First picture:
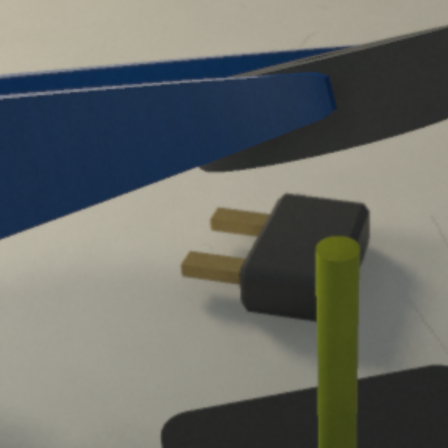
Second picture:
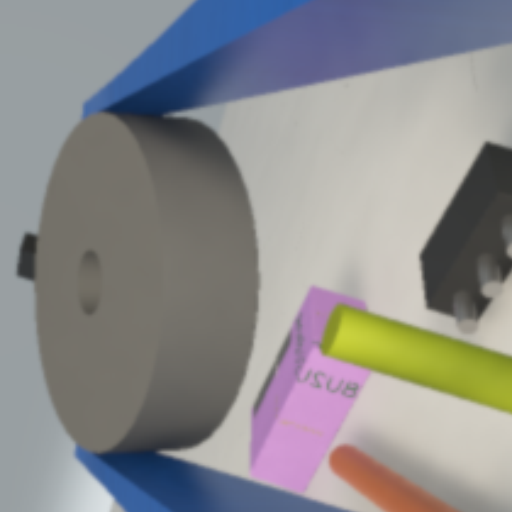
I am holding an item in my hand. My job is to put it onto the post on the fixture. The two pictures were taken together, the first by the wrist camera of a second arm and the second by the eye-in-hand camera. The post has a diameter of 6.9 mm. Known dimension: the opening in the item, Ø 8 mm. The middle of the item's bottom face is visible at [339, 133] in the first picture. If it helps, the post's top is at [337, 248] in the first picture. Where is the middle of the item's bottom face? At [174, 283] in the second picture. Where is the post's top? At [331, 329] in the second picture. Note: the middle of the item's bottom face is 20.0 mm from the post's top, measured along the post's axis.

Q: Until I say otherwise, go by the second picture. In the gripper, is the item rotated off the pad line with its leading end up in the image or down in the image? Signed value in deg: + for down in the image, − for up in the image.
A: 0
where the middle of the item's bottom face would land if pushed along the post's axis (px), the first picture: [339, 247]
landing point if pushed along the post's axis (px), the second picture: [330, 332]
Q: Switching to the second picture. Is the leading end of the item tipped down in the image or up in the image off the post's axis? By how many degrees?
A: 15° up
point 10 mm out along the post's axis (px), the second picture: [252, 304]
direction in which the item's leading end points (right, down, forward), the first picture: [0.23, 0.96, 0.17]
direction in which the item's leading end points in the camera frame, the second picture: [0.96, 0.01, 0.28]
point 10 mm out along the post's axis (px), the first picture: [338, 193]
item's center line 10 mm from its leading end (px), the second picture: [99, 282]
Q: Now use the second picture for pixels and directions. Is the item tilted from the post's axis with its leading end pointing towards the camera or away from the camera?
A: away
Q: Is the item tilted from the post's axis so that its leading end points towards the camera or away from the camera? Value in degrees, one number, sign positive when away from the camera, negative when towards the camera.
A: +21
